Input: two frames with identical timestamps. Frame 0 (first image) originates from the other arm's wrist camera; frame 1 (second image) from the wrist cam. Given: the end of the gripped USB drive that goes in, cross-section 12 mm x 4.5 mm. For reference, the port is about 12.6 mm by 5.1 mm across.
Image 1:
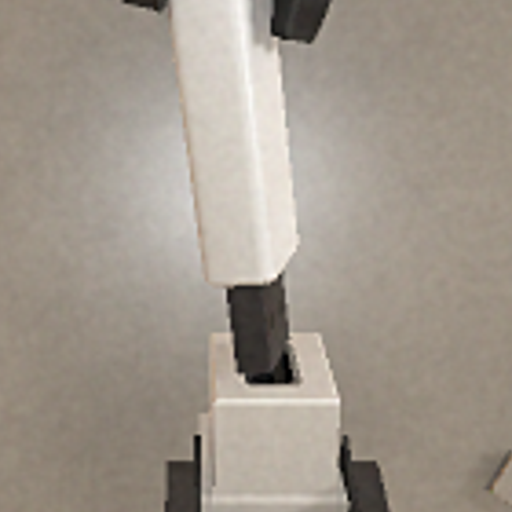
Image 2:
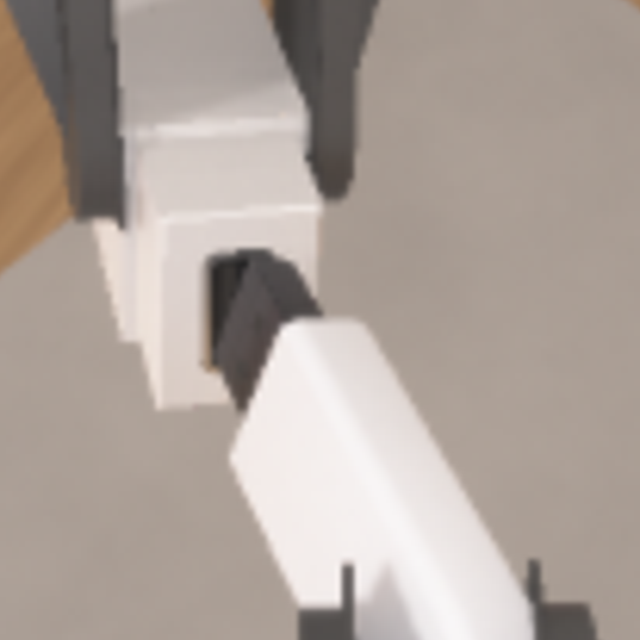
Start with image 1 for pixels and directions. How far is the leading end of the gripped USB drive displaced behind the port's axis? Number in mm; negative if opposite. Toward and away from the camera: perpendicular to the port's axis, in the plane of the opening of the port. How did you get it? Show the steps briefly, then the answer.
Image 1: tip at (264, 356), port at (270, 363)
Image 2: tip at (251, 308), port at (237, 312)
Let g be the gap along the axis, d the offset away from image 1's camera, and s the offset to the right in image 1
s ≈ -0.8 mm
In image 1 it looks 0.8 mm out along the axis: 0.92 g + 0.39 d = 0.8
In image 2 it looks 0.1 mm out along the axis: 0.63 g + 0.72 d - 0.27 s = 0.1
Solving: g = 1.5 mm, d = -1.5 mm
Final answer: -1.5
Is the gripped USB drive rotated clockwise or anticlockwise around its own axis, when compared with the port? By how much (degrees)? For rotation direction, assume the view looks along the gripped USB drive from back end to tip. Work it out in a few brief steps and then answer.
Across its tip, its midline runs from (247, 357) to (281, 356)
Matched to the port, that would run from (246, 359) to (282, 354)
So it's rolled about 16° clockwise
Final answer: Clockwise, 16 deg
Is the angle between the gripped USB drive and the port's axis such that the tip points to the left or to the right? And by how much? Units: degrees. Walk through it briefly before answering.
Tip at (264, 356)
30 mm back along its center line: (236, 118)
If it were straight, that would be at (271, 117)
The difference has a component of 35.7 px to the left
At about 8.6 px/mm, that's 35.7 / 8.6 = 4.2 mm
Its back end leans asin(4.2 / 30) = 8° that way, so its tip points to the right
Final answer: Right, 8 deg
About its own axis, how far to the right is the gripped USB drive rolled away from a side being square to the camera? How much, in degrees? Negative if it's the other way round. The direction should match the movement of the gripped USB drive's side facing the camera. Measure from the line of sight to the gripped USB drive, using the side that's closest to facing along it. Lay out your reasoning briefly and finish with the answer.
Across its tip, its midline runs from (247, 357) to (281, 356)
Square to the camera, that would run from (246, 359) to (282, 354)
So it's rolled about 14° to the left
Final answer: -14
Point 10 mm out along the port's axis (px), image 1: (273, 289)
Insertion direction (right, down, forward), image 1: [0.00, 0.92, 0.39]
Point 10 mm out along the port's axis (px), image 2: (259, 379)
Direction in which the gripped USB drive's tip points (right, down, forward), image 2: [-0.35, -0.67, 0.65]
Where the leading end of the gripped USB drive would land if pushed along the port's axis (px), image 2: (248, 298)
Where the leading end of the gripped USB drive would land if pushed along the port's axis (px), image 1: (264, 368)
